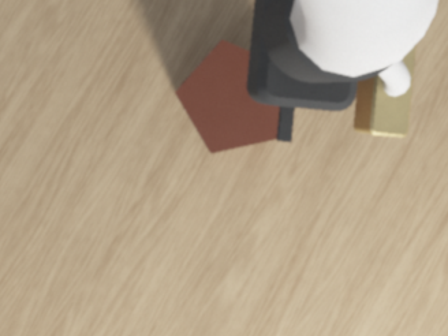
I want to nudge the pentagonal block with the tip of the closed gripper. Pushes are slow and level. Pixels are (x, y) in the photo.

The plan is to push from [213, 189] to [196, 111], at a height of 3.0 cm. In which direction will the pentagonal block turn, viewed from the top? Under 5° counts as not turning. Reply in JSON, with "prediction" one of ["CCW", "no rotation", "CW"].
{"prediction": "CW"}
